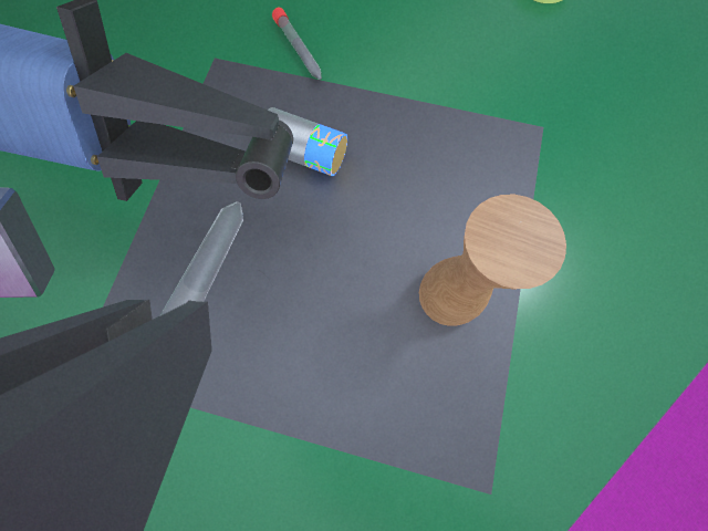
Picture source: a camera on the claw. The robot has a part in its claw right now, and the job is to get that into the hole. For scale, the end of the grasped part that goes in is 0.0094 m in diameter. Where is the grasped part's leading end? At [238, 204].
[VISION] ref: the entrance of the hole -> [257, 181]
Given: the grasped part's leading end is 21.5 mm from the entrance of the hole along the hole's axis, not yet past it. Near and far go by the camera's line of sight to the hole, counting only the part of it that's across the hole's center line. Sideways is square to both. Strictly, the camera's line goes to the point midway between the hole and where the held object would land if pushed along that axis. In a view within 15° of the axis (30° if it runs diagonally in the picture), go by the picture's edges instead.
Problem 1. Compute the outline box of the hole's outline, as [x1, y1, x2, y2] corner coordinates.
[244, 170, 270, 192]
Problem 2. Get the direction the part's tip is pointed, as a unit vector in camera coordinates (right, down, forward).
[0.09, -0.69, 0.72]
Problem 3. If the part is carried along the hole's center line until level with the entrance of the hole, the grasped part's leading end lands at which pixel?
[250, 175]
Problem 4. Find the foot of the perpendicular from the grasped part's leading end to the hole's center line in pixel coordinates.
[246, 210]
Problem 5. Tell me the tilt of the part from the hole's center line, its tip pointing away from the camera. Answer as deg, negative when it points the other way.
0.7
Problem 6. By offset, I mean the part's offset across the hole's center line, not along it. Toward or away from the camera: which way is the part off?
Toward the camera
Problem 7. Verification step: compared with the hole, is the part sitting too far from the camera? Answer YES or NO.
NO
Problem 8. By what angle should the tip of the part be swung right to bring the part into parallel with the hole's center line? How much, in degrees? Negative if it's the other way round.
-3.5
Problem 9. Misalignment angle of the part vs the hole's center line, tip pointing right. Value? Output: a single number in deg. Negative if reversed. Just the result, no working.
3.5
